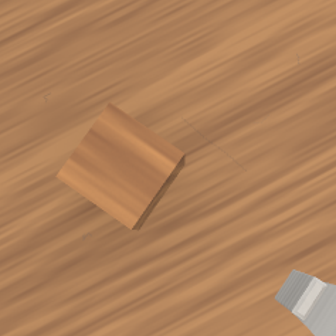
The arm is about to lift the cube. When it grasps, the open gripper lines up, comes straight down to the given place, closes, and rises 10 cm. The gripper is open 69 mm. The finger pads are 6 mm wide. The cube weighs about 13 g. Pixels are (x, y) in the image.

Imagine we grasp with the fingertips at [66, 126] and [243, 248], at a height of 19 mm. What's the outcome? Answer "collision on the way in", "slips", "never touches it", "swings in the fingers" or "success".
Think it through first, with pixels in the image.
Way in: clear.
The fingers overlap it by 10 mm from their tips.
Width at the pads: 27 mm
Once gripped, the pads press on it head-on.
Weight: about 13 g
Center of mass: [125, 169], 1 mm horizontally from the middle of where it's gripped
The pads can hold that.
Answer: success
